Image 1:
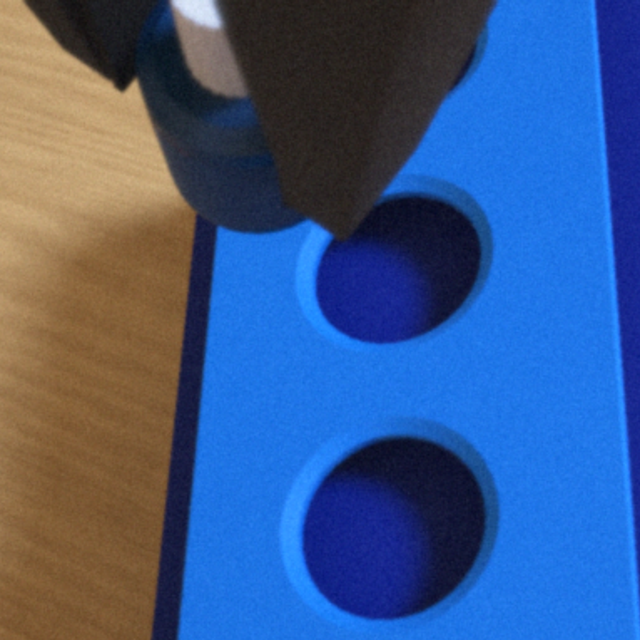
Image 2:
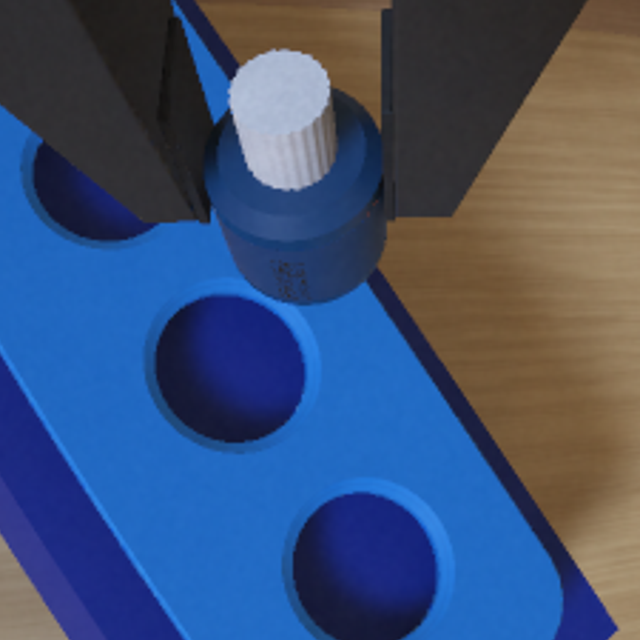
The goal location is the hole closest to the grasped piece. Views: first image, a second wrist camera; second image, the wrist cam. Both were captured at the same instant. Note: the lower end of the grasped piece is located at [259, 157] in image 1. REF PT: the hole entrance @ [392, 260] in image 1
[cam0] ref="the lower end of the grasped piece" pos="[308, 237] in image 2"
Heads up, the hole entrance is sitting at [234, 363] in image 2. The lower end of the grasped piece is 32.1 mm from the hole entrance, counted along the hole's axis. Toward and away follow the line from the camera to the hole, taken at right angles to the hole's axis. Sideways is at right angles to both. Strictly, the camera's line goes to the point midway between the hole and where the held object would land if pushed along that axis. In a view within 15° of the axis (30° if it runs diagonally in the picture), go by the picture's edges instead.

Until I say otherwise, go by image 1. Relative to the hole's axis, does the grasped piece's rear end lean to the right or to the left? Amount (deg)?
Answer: 10 degrees right

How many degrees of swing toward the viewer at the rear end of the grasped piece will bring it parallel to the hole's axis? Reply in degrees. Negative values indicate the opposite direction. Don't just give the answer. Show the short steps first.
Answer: Lower end at [259, 157]
10 mm back along its center line: [251, 116]
If it were straight, that would be at [224, 101]
The difference has a component of 21.8 px toward the viewer
At about 6.76 px/mm, that's 21.8 / 6.76 = 3.2 mm
Its rear end leans asin(3.2 / 10) = 19° that way, so its lower end points away from the viewer
Final answer: -19

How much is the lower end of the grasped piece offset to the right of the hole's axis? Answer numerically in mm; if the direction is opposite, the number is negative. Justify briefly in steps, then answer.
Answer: Lower end at [259, 157], hole at [392, 260]
Gap along the axis ≈ 32.1 mm
Pushed straight in, it lands at [347, 295]
Its miss has a component of 56.1 px to the left
Scale that way ≈ 7.25 px/mm
Offset = 56.1 / 7.25 = 7.7 mm
Final answer: -7.7

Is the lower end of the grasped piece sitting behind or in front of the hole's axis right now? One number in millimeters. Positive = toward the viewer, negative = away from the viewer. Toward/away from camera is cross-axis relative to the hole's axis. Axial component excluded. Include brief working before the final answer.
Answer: Image 1: lower end at [259, 157], hole at [392, 260]
Image 2: lower end at [308, 237], hole at [234, 363]
Let g be the gap along the axis, d the offset away from image 1's camera, and s the offset to the right in image 1
s ≈ -7.7 mm
In image 1 it looks 17.7 mm out along the axis: 0.59 g + 0.81 d + 0.03 s = 17.7
In image 2 it looks -2.0 mm across the axis (right is positive): 0.99 d + 0.11 s = -2.0
Solving: g = 32.0 mm, d = -1.2 mm
Final answer: 1.2
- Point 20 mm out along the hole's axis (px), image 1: [346, 176]
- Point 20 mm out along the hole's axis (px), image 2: [266, 320]
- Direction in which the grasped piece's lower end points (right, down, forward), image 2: [-0.01, 0.23, 0.97]
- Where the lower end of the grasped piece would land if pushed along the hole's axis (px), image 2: [250, 319]
